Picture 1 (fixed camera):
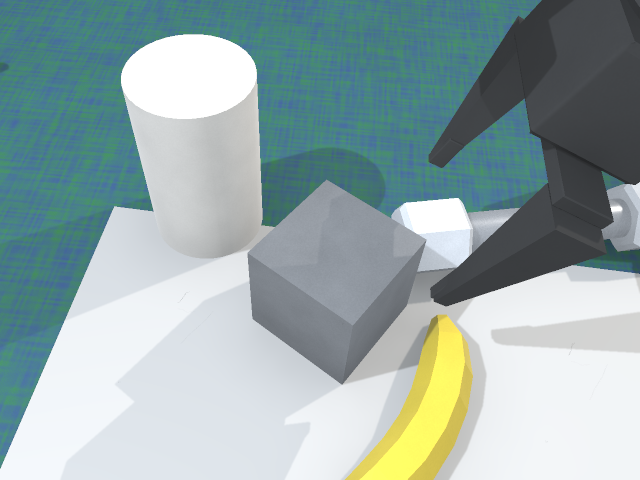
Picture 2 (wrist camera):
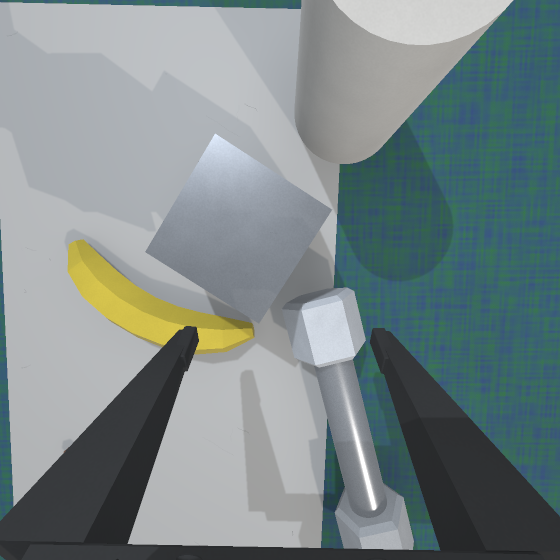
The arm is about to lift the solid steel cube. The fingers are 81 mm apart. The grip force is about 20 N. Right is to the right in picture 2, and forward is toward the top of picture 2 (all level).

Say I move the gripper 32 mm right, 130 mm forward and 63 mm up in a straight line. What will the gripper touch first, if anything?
Nothing
